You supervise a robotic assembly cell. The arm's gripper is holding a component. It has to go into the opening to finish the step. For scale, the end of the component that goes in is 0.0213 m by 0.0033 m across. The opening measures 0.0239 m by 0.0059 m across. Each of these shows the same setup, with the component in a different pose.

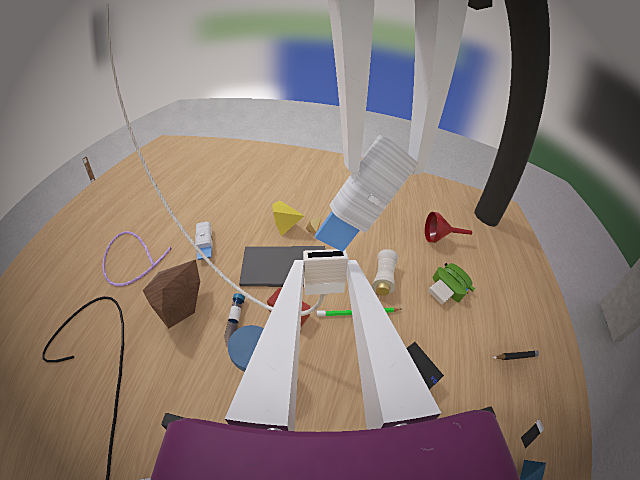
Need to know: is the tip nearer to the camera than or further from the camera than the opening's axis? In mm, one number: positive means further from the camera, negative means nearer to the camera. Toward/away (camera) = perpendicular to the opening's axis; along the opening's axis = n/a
-5
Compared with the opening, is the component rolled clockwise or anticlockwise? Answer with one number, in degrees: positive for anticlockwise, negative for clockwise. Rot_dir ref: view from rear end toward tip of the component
1
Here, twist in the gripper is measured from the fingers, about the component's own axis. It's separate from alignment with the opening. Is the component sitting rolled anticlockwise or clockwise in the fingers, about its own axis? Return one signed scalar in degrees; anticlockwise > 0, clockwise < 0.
1
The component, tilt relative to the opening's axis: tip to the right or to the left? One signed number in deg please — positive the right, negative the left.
-31
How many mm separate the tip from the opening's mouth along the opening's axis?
12 mm

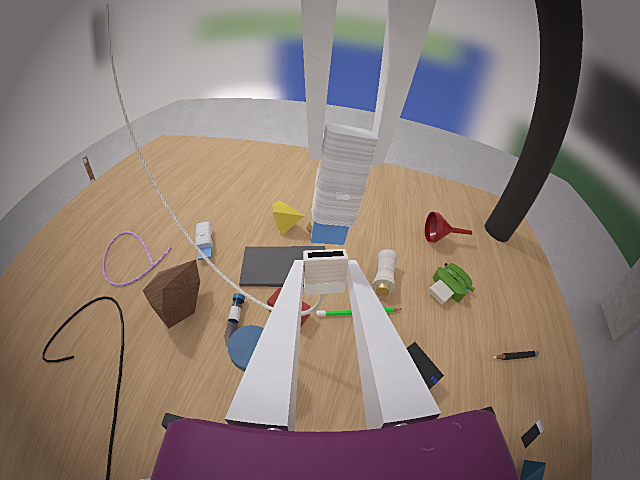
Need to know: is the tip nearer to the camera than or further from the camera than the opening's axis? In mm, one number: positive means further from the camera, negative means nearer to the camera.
-3
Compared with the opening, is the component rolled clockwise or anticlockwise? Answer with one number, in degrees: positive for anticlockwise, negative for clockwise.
-2
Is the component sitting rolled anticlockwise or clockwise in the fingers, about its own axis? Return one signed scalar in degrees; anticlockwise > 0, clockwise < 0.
5
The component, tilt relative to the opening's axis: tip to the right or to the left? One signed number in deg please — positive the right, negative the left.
-7
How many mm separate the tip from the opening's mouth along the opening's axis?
12 mm

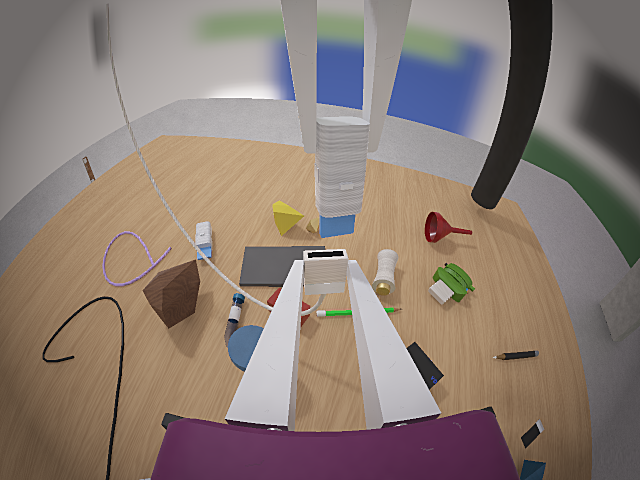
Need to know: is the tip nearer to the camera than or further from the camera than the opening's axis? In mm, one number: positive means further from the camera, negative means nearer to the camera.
1
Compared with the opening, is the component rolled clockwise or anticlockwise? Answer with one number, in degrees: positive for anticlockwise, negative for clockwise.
7
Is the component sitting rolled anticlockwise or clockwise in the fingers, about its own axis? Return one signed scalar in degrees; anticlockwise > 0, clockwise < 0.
7
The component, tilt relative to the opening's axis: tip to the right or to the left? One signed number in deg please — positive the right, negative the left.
1
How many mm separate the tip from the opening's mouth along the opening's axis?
16 mm

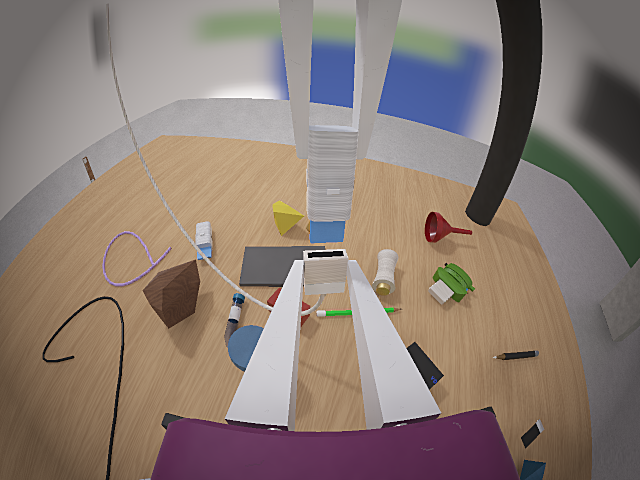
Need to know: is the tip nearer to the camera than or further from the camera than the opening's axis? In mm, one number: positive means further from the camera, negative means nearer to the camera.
0
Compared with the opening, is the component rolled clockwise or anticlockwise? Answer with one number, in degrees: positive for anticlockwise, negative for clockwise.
0
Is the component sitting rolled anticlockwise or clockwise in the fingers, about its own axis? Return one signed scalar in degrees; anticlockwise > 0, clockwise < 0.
0
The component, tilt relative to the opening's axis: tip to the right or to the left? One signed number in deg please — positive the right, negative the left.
0
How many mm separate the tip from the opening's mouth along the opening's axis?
10 mm

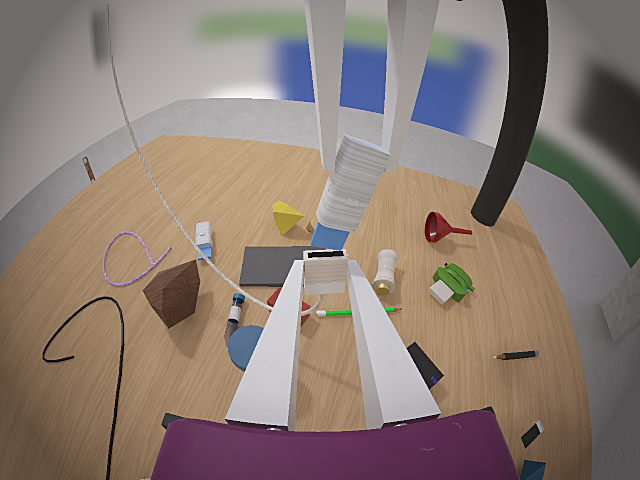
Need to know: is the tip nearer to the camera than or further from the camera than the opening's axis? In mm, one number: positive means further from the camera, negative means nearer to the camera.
1
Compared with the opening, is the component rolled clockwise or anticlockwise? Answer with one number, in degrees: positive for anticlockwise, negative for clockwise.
1
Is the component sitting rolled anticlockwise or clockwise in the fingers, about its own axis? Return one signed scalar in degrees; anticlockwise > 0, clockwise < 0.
1
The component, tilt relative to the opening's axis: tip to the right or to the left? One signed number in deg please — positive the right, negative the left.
-16
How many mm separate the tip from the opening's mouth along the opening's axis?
5 mm

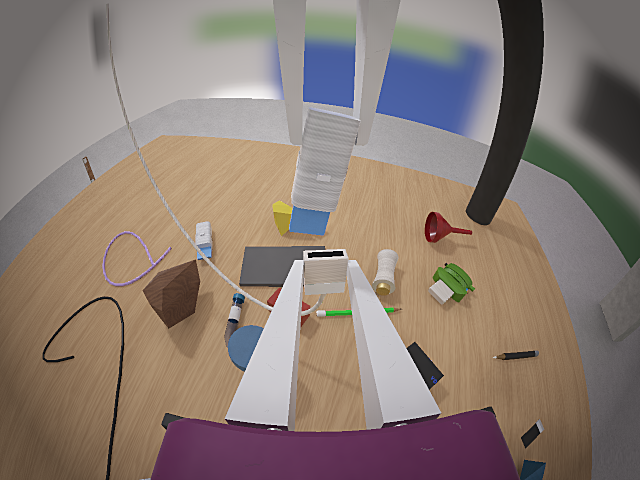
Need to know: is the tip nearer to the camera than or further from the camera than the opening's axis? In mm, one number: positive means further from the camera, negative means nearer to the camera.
-5
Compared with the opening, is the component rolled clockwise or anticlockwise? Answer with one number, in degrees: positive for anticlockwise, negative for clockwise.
0
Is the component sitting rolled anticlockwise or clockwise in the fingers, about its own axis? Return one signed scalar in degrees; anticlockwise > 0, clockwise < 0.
0
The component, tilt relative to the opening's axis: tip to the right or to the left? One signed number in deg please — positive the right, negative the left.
-10
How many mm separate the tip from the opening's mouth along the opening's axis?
20 mm

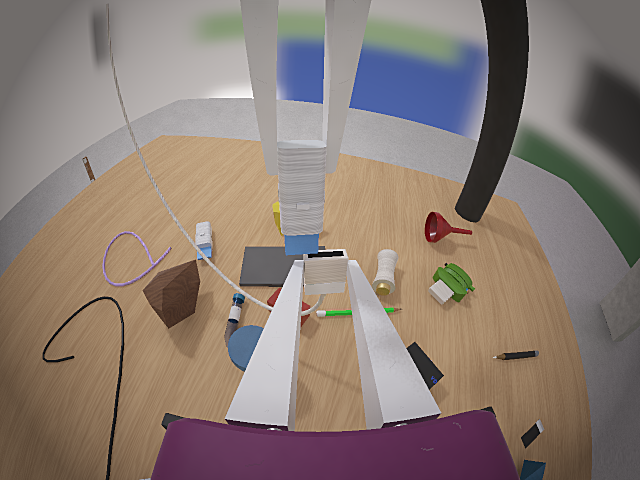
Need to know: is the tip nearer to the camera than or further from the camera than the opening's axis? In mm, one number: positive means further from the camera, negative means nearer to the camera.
-2
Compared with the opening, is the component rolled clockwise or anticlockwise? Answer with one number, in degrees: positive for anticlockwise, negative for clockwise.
2
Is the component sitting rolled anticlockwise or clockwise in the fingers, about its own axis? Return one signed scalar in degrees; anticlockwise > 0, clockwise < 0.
0
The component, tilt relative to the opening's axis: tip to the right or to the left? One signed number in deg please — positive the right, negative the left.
0
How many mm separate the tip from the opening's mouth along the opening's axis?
2 mm

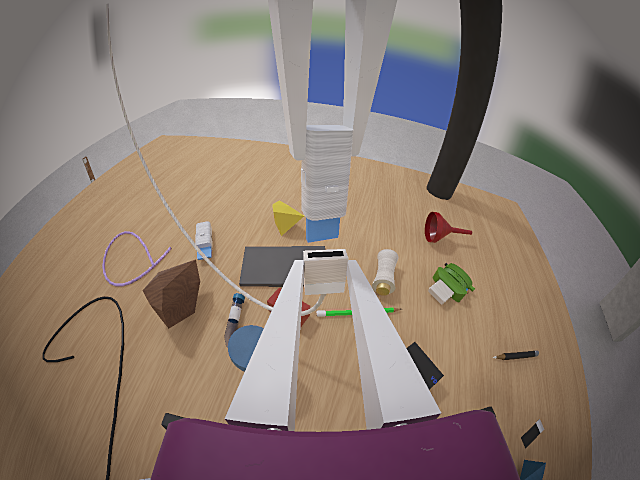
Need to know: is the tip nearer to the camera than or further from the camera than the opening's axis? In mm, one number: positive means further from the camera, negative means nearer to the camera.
3
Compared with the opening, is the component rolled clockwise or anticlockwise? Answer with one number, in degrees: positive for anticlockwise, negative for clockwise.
12
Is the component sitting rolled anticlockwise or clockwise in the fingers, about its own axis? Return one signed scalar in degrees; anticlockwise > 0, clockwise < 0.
0
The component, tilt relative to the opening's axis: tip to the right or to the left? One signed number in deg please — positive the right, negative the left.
0
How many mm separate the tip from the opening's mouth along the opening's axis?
10 mm
